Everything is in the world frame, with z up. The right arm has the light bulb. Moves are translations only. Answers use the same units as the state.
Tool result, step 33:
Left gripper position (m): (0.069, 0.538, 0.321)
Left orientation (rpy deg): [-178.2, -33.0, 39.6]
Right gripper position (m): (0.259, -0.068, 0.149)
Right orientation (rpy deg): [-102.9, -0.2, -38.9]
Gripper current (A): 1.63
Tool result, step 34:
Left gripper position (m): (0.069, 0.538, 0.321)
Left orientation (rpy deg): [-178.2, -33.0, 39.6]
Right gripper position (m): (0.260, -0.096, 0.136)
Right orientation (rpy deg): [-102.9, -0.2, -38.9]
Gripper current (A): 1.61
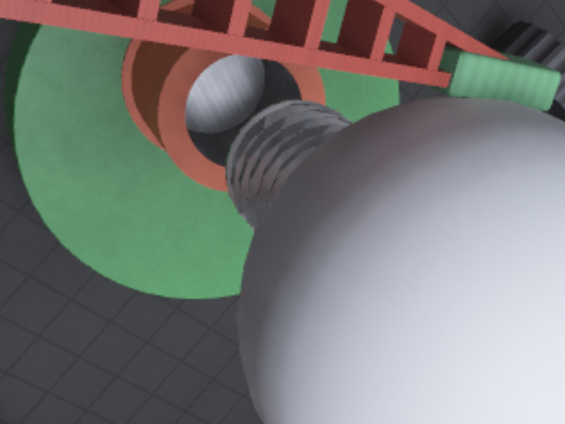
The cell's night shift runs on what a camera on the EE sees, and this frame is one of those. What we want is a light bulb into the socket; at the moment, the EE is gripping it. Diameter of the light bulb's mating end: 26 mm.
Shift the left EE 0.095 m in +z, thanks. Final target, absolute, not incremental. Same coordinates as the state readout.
(0.069, 0.538, 0.416)
